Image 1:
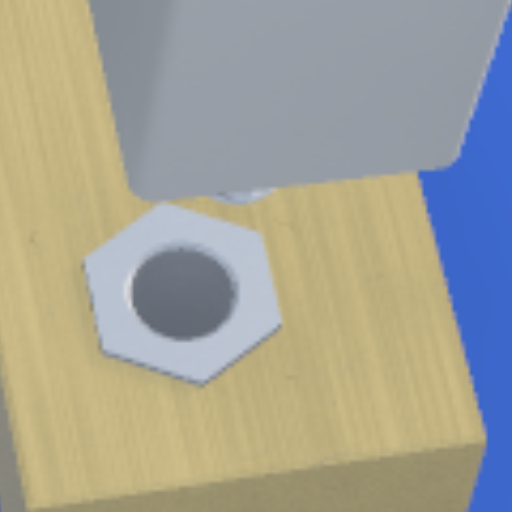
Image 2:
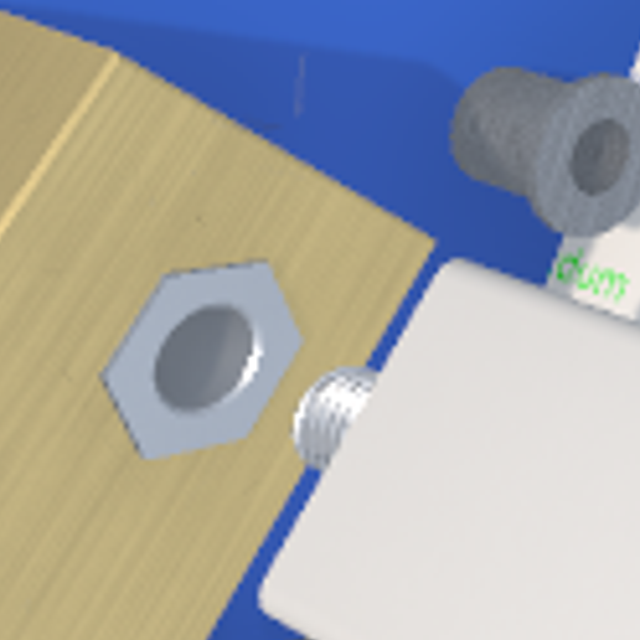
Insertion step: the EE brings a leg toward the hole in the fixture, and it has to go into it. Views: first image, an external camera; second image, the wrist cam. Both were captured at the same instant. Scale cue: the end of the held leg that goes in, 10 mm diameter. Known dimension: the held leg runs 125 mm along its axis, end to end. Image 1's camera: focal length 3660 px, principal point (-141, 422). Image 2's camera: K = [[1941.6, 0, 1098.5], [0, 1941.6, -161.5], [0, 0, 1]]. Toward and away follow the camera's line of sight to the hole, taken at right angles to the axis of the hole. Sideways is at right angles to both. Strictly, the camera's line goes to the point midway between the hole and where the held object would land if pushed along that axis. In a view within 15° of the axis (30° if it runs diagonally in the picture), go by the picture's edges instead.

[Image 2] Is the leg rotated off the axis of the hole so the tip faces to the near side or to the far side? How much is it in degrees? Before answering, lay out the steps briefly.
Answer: If it were straight, the leg would be seen about 41° from end-on
It's seen about 38° from end-on
Its tail end leans 41 - 38 = 3° to the near side, so its tip points to the far side
=> 3 deg to the far side
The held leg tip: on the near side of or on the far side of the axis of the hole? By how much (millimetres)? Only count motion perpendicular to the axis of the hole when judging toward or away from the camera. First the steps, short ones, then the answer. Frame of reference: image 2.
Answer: Image 2: tip at (338, 416), hole at (208, 359)
Image 1: tip at (234, 163), hole at (182, 290)
Let g be the gap along the axis, d the offset away from image 2's camera, and s the offset downward in image 2
s ≈ -0.5 mm
In image 2 it looks 12.8 mm out along the axis: 0.61 g + 0.79 d = 12.8
In image 1 it looks 3.6 mm across the axis (right is positive): -0.96 d - 0.27 s = 3.6
Solving: g = 25.7 mm, d = -3.6 mm
=> 3.6 mm to the near side
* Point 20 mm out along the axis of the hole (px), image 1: (193, 191)
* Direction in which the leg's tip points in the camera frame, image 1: [-0.04, 0.45, 0.89]
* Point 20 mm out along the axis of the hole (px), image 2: (326, 417)
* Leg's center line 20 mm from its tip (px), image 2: (468, 475)
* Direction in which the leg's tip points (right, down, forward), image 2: [-0.80, -0.09, 0.59]
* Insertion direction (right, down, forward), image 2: [-0.82, -0.13, 0.55]
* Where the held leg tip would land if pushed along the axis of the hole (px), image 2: (185, 341)
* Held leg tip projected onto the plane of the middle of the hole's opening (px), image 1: (217, 290)
